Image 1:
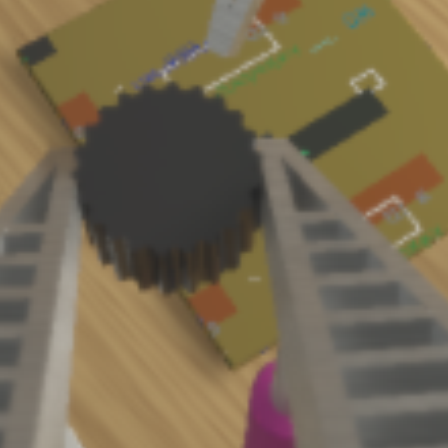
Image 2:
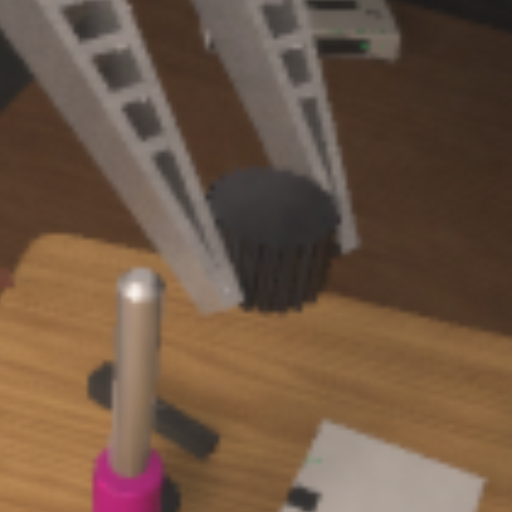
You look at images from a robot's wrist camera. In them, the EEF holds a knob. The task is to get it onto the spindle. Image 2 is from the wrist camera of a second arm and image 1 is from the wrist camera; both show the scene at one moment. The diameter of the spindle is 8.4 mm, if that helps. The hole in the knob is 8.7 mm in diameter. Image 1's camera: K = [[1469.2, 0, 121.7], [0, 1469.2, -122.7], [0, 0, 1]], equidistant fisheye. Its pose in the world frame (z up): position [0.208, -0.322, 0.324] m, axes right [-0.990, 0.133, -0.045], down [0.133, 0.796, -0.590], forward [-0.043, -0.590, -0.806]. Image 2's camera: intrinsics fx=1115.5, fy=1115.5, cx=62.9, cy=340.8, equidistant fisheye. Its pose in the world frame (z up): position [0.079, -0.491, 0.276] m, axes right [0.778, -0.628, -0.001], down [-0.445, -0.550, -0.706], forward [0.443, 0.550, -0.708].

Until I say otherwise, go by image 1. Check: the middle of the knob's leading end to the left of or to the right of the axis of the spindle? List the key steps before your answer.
Leading end at (172, 211), spindle at (321, 282)
Gap along the axis ≈ 0.5 mm
Pushed straight on, it lands at (172, 213)
Its miss has a component of 154.3 px left
Scale that way ≈ 7.66 px/mm
Offset = 154.3 / 7.66 = 20.1 mm
=> left
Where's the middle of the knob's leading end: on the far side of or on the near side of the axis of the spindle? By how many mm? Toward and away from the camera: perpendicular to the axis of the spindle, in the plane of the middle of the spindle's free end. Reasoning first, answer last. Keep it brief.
Image 1: leading end at (172, 211), spindle at (321, 282)
Image 2: leading end at (262, 271), spindle at (141, 276)
Let g be the gap along the axis, d the offset away from image 1's camera, and s the offset to the right in image 1
s ≈ -20.1 mm
In image 1 it looks 5.0 mm out along the axis: 0.36 g + 0.92 d + 0.14 s = 5.0
In image 2 it looks 2.4 mm out along the axis: 0.75 g - 0.57 d - 0.33 s = 2.4
Solving: g = 0.6 mm, d = 8.2 mm
=> 8.2 mm to the far side
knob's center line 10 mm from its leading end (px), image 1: (169, 181)
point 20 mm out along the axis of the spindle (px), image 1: (334, 223)
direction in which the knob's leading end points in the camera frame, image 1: [0.08, 0.58, 0.81]
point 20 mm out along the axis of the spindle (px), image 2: (147, 186)
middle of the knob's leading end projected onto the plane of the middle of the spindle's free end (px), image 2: (262, 273)
